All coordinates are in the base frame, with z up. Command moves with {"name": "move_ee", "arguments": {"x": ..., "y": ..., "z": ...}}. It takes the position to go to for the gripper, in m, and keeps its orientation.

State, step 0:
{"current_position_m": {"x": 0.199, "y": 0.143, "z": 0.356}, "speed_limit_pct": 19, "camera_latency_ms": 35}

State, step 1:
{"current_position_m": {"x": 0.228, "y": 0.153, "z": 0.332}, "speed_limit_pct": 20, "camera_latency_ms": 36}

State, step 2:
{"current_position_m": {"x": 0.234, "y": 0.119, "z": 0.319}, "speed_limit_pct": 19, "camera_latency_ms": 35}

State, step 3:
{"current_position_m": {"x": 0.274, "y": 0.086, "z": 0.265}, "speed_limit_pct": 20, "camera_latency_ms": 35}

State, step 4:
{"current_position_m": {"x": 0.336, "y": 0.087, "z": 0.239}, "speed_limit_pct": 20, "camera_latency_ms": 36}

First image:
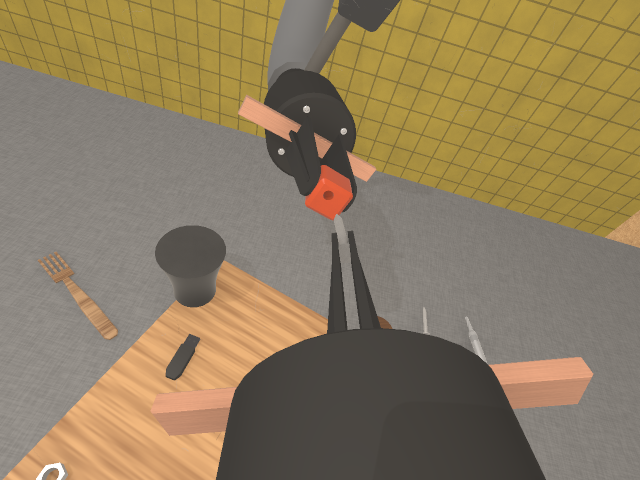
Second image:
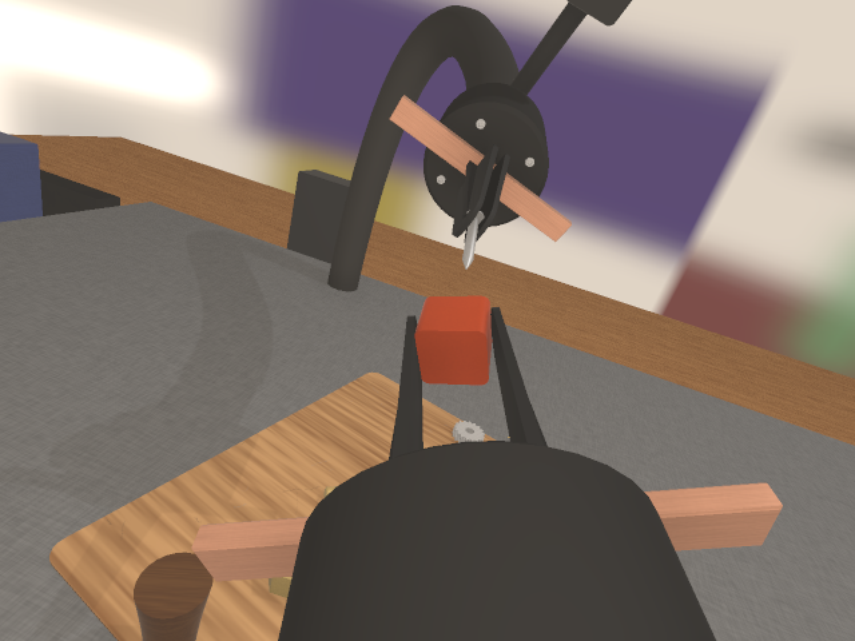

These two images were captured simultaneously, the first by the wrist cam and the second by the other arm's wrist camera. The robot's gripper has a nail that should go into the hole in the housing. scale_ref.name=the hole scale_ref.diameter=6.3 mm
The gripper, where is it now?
{"x": 0.336, "y": 0.087, "z": 0.239}
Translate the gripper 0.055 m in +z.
{"name": "move_ee", "arguments": {"x": 0.336, "y": 0.087, "z": 0.294}}
